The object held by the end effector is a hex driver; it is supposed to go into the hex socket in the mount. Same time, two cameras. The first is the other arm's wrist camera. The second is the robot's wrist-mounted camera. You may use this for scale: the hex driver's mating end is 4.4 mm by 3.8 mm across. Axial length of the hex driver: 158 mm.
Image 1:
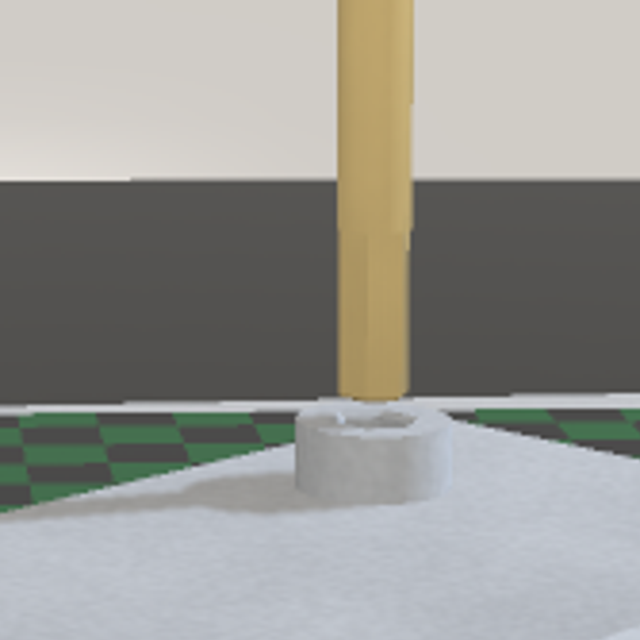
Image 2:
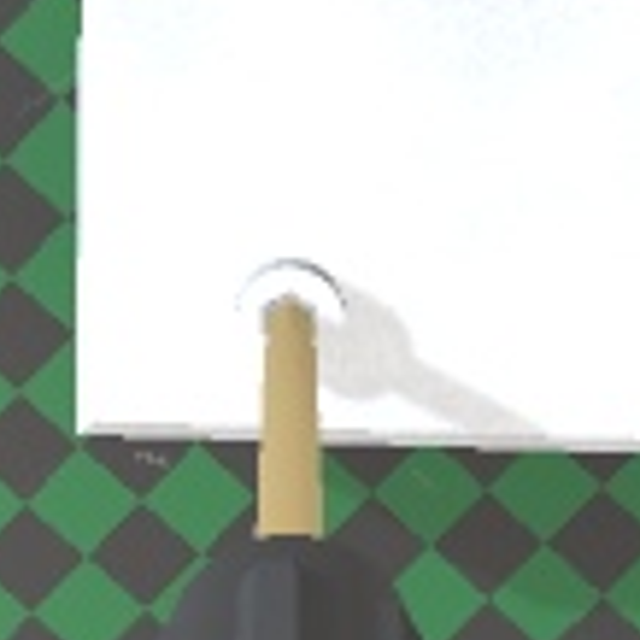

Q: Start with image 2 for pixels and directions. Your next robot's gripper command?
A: It's lined up and straight, so push it straight in.
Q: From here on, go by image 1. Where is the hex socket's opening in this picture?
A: (374, 419)
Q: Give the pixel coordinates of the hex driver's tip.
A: (373, 396)
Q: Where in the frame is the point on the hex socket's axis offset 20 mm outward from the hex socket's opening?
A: (376, 78)
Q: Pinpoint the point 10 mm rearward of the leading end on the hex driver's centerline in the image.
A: (374, 228)
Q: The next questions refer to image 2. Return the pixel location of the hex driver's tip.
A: (290, 324)
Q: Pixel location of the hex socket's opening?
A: (289, 320)
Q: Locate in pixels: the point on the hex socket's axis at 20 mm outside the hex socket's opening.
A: (289, 377)
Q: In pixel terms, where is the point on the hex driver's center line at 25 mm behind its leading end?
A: (290, 398)
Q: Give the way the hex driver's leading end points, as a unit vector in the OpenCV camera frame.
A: [-0.02, -0.26, 0.96]
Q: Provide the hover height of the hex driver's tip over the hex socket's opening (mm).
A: 1.4 mm
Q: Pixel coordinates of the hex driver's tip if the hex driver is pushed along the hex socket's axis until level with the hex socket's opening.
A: (290, 321)
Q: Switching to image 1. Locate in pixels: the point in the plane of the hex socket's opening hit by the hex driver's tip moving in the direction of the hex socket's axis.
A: (373, 419)
